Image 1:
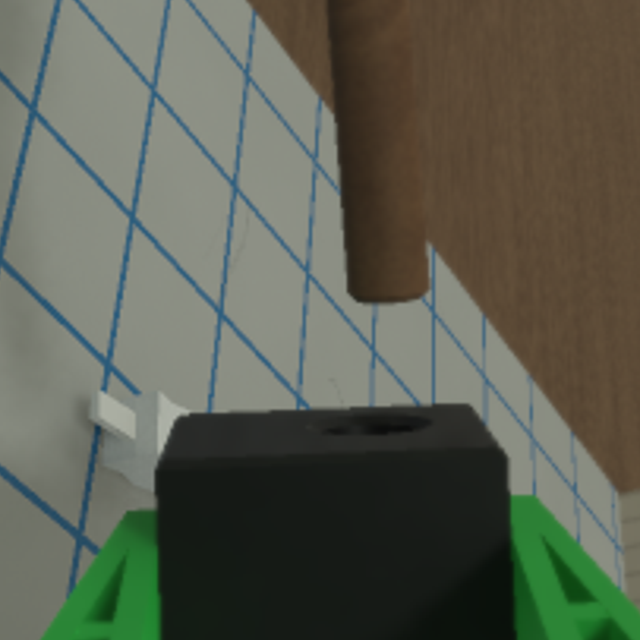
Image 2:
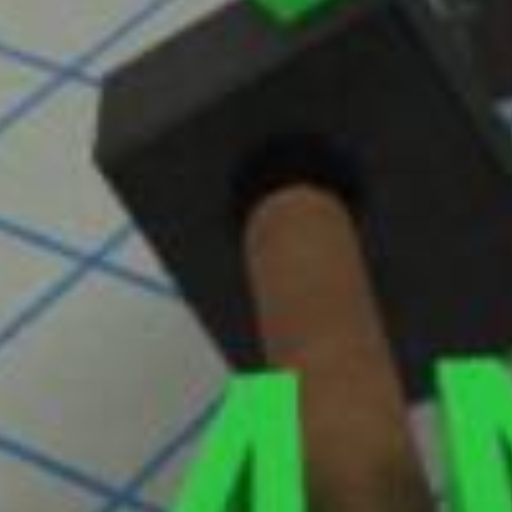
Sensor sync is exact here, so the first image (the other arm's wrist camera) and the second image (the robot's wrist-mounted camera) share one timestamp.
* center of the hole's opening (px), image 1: (370, 424)
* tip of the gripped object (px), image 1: (389, 298)
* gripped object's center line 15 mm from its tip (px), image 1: (377, 135)
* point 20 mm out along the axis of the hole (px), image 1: (361, 206)
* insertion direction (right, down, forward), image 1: [0.04, 1.00, -0.06]
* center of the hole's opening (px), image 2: (296, 204)
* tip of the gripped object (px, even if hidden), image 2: (297, 235)
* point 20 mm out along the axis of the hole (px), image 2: (303, 319)
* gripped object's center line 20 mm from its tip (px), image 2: (328, 359)
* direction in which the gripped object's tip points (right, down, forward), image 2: [-0.10, -0.18, 0.98]
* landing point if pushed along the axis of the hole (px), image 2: (294, 173)
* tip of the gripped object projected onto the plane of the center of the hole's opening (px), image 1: (394, 425)
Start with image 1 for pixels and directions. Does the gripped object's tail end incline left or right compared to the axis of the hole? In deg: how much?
1.9 deg left
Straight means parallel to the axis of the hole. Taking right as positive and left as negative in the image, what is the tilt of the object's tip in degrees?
1.9°
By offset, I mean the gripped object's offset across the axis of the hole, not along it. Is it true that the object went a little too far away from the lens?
No
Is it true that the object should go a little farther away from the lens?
Yes
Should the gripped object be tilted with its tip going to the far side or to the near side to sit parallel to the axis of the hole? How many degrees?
3.8 deg to the near side
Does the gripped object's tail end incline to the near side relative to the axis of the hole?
yes
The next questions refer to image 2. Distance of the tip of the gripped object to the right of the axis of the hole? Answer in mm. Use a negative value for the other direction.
0
